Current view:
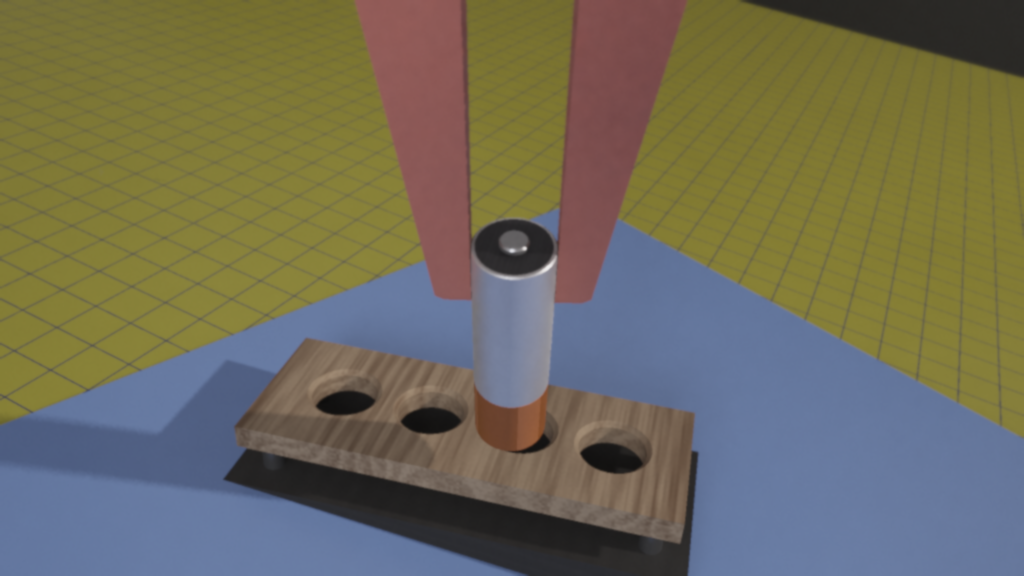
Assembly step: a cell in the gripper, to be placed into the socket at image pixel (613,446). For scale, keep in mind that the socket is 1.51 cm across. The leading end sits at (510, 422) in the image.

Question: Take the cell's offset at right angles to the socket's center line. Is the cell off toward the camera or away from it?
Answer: toward
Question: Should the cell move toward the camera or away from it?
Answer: away
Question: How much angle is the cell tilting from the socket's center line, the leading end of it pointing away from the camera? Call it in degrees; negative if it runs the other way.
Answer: 16
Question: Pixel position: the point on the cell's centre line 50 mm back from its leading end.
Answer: (514, 245)
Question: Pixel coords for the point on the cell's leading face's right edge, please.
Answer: (544, 426)
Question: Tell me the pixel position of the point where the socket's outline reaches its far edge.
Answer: (613, 424)
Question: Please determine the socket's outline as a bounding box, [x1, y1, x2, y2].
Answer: [578, 423, 647, 470]
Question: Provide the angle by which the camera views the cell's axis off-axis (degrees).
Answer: 34°
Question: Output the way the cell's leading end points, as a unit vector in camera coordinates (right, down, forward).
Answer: [-0.01, 0.68, 0.73]
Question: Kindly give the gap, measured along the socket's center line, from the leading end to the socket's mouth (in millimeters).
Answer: 11.8 mm
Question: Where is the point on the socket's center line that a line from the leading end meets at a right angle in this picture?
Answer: (619, 404)
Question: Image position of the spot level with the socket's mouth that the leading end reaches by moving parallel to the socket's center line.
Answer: (507, 465)
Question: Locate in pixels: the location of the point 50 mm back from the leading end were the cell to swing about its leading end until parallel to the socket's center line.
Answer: (525, 200)
